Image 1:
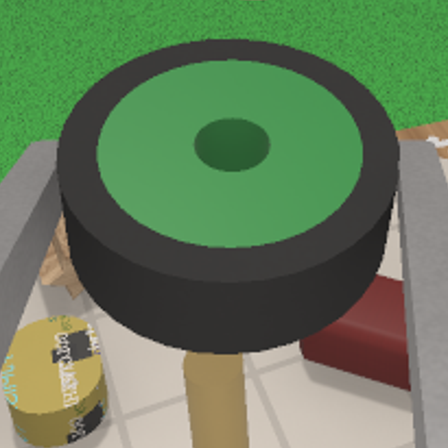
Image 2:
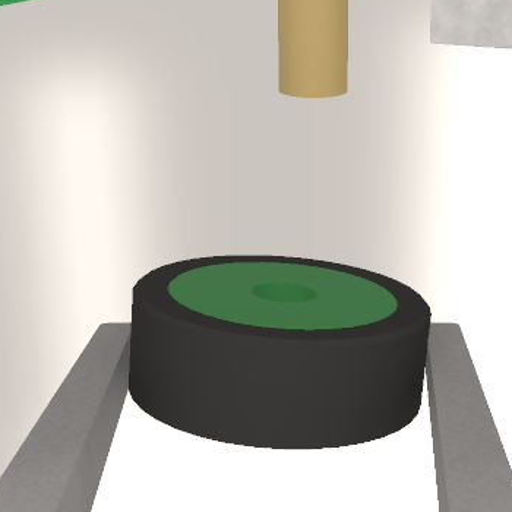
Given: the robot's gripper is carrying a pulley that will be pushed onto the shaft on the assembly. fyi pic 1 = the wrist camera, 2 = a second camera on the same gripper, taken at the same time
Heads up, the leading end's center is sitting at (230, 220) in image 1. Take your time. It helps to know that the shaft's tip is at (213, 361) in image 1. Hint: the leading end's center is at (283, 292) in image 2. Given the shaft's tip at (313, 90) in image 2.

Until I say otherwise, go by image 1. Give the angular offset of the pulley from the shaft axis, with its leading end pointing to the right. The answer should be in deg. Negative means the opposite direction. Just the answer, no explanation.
-3
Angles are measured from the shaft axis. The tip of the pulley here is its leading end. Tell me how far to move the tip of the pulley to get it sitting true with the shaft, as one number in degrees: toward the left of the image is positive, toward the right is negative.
-3°
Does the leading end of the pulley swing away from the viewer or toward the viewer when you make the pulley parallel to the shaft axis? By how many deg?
toward, 7°
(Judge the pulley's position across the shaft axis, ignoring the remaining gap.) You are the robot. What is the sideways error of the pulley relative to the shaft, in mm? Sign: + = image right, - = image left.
+4.5 mm
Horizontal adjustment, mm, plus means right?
-4.5 mm
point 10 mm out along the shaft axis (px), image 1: (209, 321)
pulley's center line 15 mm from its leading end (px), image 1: (232, 148)
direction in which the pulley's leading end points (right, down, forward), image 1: [-0.09, 0.76, 0.64]
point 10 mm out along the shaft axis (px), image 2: (313, 157)
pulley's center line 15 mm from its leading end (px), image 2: (276, 382)
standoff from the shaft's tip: 31.7 mm
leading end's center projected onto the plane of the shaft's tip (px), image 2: (281, 89)
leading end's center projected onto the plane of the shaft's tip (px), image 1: (240, 361)
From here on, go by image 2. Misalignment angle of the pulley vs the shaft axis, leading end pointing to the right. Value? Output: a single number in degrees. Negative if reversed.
5
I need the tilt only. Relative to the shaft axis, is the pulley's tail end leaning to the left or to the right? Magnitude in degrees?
left, 5°
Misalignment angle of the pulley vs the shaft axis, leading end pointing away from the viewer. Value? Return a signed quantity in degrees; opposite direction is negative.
6
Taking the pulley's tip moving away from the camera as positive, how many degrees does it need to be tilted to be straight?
-6°
